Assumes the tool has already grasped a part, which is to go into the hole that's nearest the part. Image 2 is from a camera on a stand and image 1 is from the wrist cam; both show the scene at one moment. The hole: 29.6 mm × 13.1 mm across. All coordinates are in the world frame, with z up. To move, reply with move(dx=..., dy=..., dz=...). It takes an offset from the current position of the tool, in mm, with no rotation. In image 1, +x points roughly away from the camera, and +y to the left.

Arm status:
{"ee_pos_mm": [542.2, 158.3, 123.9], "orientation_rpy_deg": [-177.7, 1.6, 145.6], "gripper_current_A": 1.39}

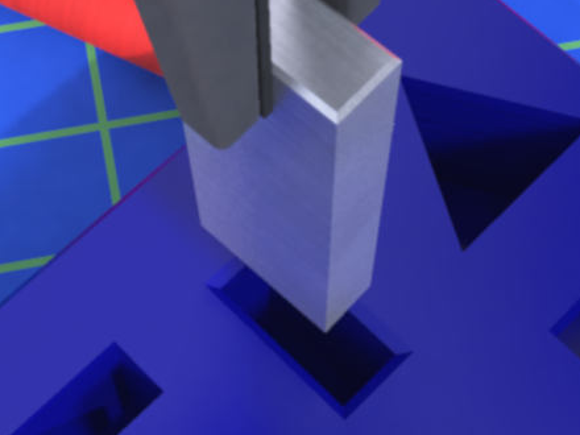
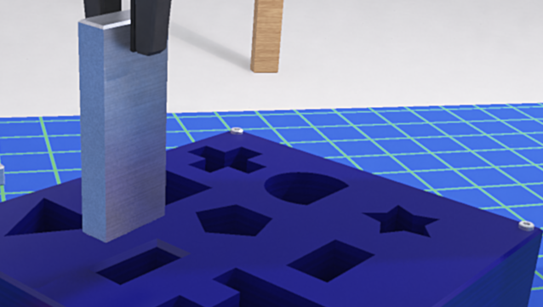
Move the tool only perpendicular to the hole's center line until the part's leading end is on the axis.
move(dx=-4.3, dy=-5.2, dz=0.0)

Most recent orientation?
[-177.7, 1.6, 145.6]

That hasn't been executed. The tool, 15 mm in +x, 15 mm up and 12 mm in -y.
move(dx=15.0, dy=-12.0, dz=15.0)
